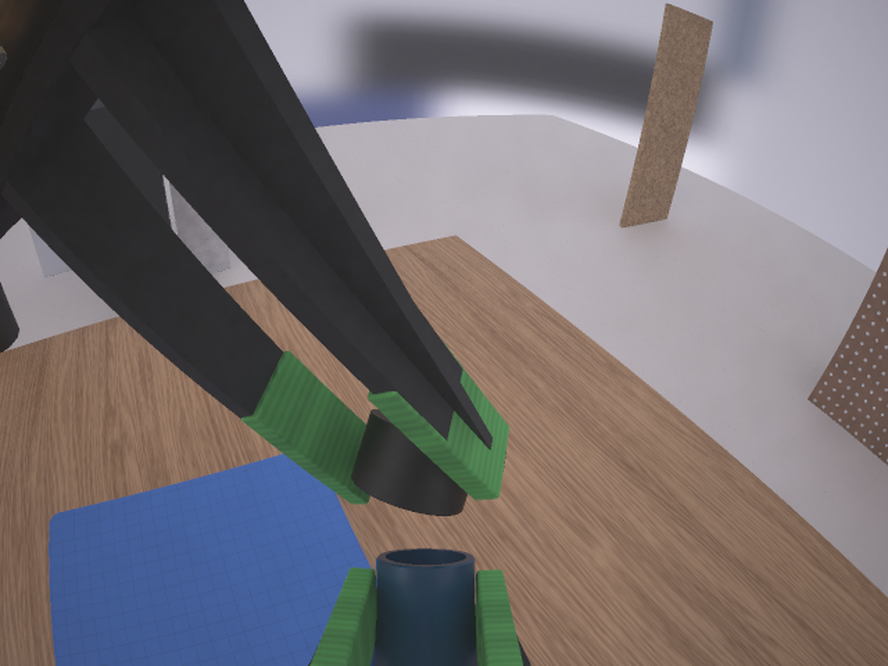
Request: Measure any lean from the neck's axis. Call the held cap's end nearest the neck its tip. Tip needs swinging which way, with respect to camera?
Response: Toward the camera.
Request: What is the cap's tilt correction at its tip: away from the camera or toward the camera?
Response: The tip needs 11.4° toward the camera.
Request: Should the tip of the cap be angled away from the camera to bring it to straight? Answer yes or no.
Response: no
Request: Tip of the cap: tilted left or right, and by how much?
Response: Left by 16.4°
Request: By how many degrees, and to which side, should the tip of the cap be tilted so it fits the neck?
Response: 16.4° to the right
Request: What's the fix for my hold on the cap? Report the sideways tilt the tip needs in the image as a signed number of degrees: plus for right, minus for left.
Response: 16.4°
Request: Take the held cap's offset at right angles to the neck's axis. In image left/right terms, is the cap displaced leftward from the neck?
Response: Yes
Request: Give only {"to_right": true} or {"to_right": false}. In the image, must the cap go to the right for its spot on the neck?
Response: {"to_right": true}
